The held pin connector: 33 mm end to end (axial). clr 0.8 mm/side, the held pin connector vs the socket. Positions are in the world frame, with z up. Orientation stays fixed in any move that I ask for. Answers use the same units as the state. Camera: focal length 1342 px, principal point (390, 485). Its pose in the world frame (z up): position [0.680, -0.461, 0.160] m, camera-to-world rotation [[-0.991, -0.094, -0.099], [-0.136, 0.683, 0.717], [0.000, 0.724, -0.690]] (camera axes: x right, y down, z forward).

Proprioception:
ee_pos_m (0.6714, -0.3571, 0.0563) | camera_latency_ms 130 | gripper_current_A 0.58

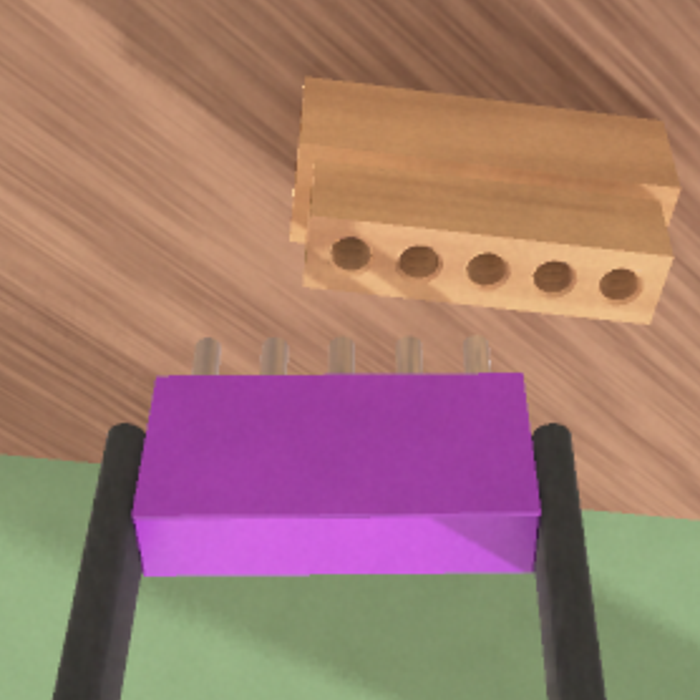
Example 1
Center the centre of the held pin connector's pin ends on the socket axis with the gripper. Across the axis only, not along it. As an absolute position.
(0.6557, -0.3678, 0.0563)
